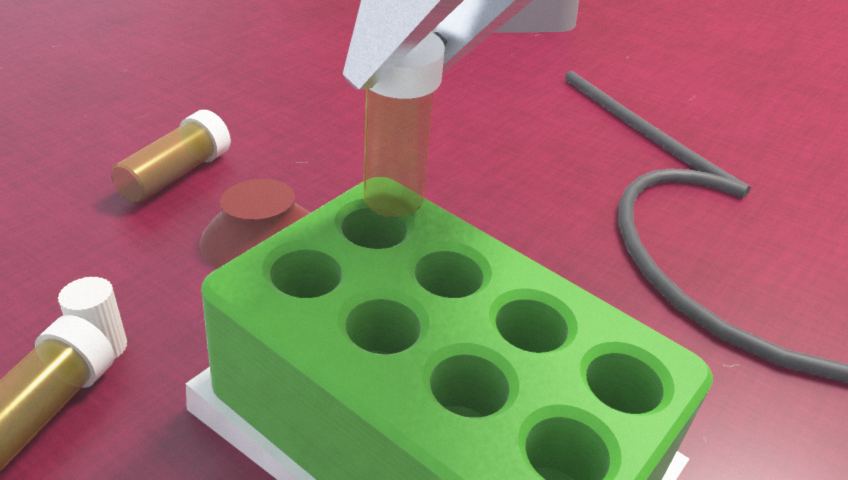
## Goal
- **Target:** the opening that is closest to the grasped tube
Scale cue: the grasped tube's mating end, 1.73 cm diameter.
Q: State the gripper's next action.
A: Tilt the grasped tube's back end 3° further from the camera, pivoting on its tip. Shift the grasped tube 0.0046 m to the left and 0.0075 m nearer to the camera. Then slide it straight in.
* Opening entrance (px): (375, 222)
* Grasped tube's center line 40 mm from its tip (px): (400, 79)
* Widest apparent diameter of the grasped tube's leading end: 54 px
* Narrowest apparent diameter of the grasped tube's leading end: 35 px
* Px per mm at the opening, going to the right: 3.5
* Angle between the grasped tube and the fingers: 30°
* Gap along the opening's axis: 0.0030 m
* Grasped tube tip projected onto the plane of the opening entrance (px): (392, 207)
